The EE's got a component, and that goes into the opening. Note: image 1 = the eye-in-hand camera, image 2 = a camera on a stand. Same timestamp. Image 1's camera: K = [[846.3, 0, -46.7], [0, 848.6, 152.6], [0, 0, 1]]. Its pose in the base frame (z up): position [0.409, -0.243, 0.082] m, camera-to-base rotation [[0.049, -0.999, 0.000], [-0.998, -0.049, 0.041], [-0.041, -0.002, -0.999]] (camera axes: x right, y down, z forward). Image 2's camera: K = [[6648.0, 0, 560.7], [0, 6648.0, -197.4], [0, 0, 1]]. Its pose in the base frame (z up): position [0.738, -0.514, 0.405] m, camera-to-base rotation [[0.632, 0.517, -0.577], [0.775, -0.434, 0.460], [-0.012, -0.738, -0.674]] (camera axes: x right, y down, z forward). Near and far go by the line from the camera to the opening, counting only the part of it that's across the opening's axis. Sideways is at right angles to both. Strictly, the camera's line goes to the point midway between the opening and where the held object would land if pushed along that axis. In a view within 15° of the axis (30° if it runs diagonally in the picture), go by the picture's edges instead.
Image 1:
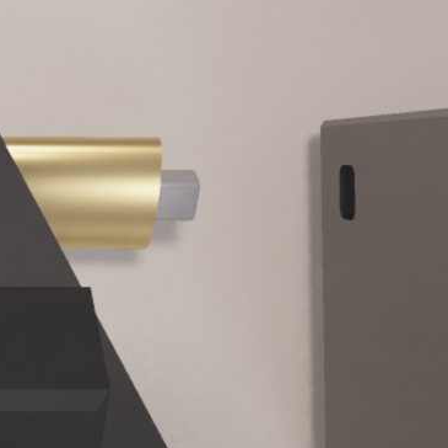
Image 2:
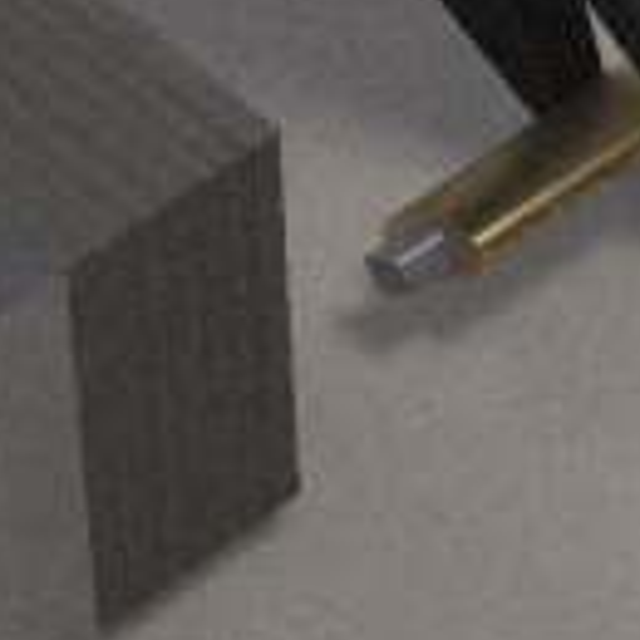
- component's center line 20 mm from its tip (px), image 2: (553, 164)

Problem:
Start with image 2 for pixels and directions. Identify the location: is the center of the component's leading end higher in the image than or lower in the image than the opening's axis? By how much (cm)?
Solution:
0.12 cm lower

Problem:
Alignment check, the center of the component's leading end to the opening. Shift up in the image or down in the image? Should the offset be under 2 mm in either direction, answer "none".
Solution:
none

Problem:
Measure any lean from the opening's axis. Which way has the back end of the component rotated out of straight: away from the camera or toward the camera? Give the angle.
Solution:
Toward the camera, 2°

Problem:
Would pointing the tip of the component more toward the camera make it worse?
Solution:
No
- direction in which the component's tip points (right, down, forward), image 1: [1.00, 0.01, -0.01]
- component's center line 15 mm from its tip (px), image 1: (77, 194)
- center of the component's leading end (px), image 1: (193, 195)
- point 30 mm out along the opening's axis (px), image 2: (484, 195)
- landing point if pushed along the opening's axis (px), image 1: (339, 193)
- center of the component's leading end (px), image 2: (387, 276)
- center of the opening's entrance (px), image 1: (347, 192)

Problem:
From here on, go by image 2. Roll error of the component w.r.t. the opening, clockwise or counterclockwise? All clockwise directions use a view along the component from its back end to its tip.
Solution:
clockwise

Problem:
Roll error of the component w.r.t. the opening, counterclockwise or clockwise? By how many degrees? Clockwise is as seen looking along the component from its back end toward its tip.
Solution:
33° clockwise
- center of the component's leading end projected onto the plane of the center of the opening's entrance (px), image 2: (232, 380)
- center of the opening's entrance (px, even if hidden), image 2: (232, 363)

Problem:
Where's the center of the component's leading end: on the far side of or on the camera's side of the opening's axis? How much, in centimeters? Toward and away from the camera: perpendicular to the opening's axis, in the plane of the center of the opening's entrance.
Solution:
0.21 cm to the far side
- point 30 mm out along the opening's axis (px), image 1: (105, 195)
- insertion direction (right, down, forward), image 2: [-0.73, 0.47, -0.50]

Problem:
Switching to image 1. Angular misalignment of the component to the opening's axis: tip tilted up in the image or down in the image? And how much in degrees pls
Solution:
1° down
